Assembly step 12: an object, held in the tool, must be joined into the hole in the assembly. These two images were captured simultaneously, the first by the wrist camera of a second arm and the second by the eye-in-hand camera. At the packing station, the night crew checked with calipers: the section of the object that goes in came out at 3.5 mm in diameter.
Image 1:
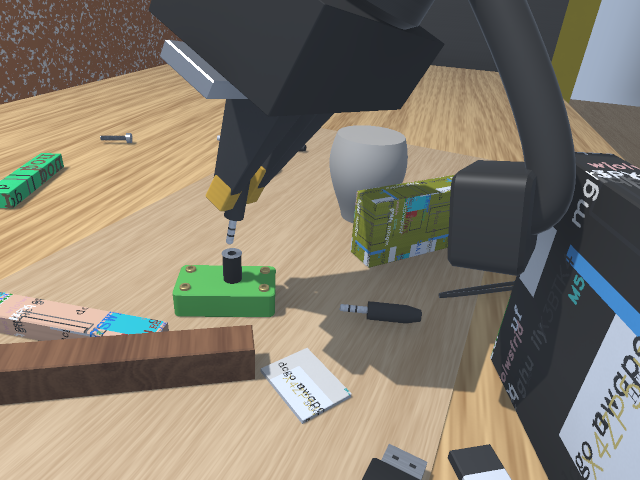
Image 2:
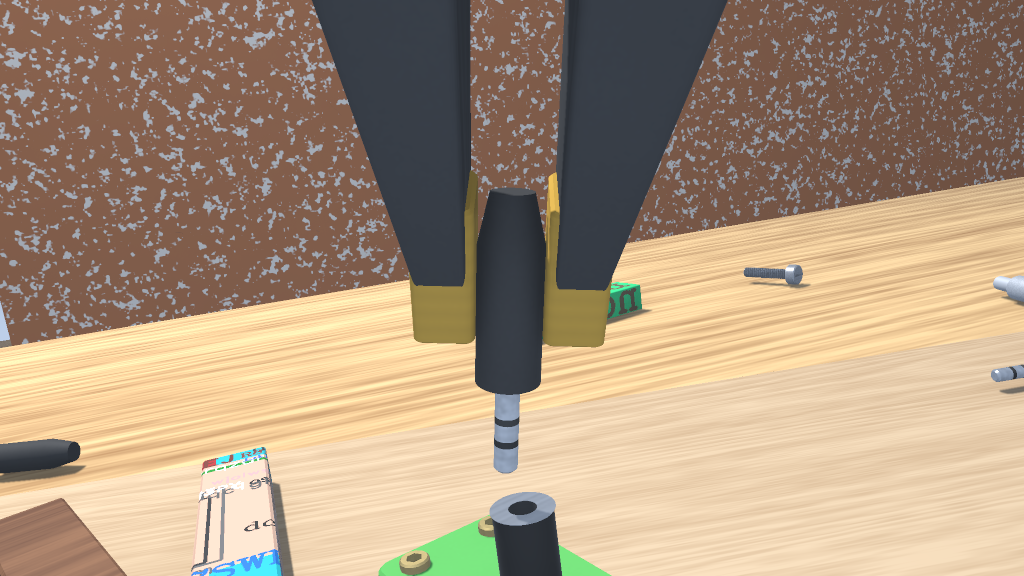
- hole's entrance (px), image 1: x=231, y=253
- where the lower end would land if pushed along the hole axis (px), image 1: x=229, y=254
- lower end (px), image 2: x=505, y=469
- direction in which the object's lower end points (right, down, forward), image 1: [-0.23, 0.88, 0.41]
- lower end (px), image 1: x=229, y=243

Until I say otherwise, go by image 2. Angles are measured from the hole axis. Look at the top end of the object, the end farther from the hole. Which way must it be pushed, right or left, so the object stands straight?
Left

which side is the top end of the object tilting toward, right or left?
right
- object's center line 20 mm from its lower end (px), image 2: x=508, y=340
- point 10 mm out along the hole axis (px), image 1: x=231, y=235
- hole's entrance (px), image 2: x=522, y=508
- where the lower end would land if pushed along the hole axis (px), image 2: x=510, y=510
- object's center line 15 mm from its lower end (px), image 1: x=234, y=214

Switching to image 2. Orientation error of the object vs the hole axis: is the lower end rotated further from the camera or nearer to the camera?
further

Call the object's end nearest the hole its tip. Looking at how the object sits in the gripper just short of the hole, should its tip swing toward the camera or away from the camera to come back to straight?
Its tip should swing 7° toward the camera.
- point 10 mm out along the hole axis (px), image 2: x=514, y=444
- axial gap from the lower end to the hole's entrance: 6.5 mm
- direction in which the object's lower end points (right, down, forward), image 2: [-0.03, 0.96, 0.29]

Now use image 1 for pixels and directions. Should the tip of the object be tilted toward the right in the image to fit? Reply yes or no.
yes
